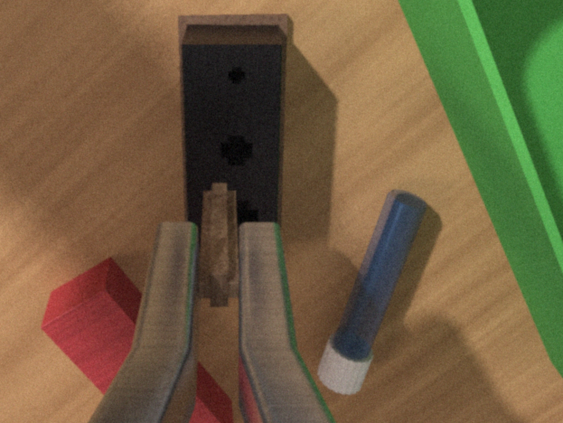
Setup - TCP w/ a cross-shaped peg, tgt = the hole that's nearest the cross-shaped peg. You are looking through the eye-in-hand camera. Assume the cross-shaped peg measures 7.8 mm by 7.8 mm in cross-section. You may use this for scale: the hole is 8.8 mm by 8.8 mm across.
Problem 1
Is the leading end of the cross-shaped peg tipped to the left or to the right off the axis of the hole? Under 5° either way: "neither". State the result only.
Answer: neither
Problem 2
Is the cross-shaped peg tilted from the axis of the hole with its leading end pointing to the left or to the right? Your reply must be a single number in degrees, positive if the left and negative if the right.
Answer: 1
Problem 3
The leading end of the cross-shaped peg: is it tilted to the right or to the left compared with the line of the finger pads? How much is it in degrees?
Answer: Left, 1°
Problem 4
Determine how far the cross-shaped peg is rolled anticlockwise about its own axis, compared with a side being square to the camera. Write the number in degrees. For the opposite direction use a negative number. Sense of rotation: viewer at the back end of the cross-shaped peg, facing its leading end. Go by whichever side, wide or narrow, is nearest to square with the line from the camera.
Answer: 1
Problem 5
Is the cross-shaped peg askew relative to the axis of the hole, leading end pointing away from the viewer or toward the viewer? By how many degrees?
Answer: 0°
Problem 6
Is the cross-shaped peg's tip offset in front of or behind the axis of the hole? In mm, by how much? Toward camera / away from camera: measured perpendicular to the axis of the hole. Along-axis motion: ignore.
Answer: Behind, 2.6 mm
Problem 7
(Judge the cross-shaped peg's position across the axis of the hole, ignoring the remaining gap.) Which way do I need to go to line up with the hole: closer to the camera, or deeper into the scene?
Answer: Closer to the camera.
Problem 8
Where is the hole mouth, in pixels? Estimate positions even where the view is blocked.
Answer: x=236, y=150
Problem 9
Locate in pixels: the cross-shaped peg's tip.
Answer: x=219, y=197
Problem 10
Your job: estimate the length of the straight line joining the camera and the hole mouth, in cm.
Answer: 18.7 cm
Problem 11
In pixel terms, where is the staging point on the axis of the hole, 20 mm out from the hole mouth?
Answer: x=236, y=184
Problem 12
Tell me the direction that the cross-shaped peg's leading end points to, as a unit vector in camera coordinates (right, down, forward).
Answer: [-0.02, -0.39, 0.92]
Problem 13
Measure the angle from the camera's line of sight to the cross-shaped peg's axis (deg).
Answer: 28°
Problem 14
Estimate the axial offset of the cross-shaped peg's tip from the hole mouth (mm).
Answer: 22.3 mm
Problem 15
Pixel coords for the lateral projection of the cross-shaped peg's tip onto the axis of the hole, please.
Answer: x=236, y=188
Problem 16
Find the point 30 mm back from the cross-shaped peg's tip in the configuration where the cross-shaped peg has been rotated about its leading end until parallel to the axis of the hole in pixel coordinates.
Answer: x=215, y=266
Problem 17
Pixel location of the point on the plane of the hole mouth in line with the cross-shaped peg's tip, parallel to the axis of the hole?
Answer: x=222, y=158
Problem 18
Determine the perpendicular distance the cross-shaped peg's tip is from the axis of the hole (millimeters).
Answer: 4.7 mm
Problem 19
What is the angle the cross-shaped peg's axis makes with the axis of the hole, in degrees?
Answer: 1°
